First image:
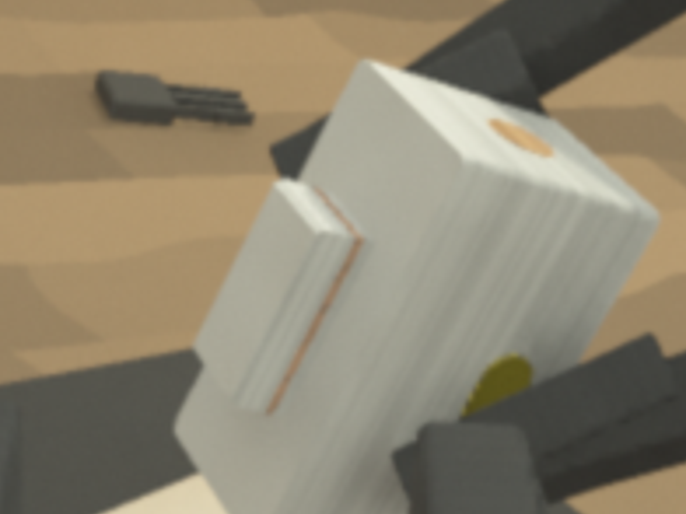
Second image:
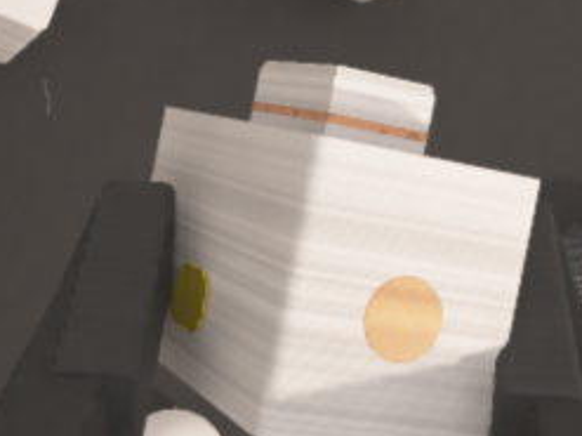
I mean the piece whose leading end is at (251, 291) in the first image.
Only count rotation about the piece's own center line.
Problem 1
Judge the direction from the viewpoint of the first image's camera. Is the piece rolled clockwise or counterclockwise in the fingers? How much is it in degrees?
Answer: Counterclockwise, 23 degrees
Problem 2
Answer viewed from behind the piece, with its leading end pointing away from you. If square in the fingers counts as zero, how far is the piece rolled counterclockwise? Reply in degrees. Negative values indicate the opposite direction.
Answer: -23
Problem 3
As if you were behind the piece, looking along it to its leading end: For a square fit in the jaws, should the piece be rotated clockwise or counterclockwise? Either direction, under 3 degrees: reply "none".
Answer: Counterclockwise
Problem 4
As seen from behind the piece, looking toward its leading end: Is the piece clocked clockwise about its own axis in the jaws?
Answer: Yes
